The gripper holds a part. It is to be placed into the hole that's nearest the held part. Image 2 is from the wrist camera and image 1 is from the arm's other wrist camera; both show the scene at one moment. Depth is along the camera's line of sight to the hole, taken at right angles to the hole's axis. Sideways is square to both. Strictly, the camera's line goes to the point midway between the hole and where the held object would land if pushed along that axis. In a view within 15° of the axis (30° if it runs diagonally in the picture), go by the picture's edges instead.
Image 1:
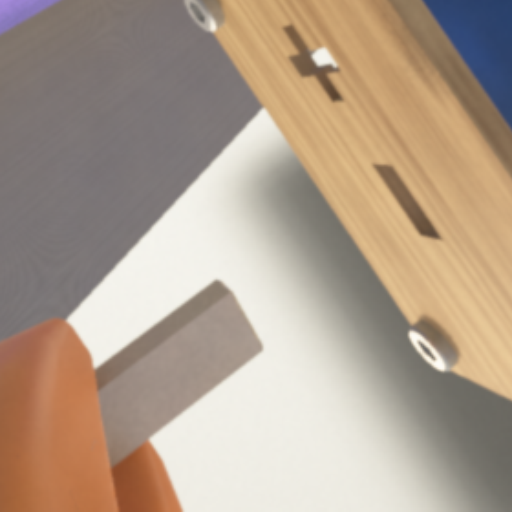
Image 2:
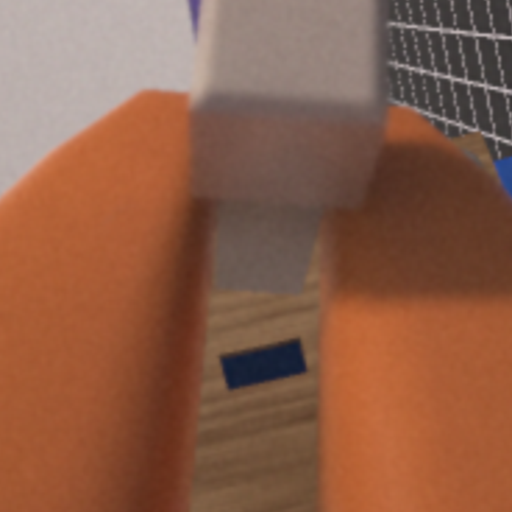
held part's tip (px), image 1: [242, 312]
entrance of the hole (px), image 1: [406, 201]
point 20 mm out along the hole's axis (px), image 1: [273, 308]
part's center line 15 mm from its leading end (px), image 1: [135, 392]
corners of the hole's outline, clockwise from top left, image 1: [371, 163], [392, 165], [443, 240], [420, 235]
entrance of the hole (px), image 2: [264, 363]
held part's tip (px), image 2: [258, 277]
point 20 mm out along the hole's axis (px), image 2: [269, 323]
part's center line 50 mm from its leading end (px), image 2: [290, 52]
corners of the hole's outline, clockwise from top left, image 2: [218, 355], [300, 336], [310, 371], [227, 390]
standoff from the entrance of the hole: 22.4 mm
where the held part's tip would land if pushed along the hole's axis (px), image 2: [254, 329]
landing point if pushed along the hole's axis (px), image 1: [386, 198]
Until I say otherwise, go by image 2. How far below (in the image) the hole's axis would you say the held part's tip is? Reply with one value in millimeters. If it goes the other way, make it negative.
-4.4
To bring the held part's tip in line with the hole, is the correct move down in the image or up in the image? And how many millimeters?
down, 4.4 mm
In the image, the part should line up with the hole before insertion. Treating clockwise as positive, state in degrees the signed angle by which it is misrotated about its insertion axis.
+17.7°
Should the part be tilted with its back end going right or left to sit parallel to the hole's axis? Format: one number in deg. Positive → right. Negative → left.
-1.0
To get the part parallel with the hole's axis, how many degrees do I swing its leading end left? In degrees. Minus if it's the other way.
-1.0
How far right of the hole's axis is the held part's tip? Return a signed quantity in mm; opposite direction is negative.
-1.3
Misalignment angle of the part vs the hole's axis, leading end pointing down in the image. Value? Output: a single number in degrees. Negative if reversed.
0.7
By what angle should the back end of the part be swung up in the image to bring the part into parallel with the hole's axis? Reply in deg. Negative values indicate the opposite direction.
-0.7
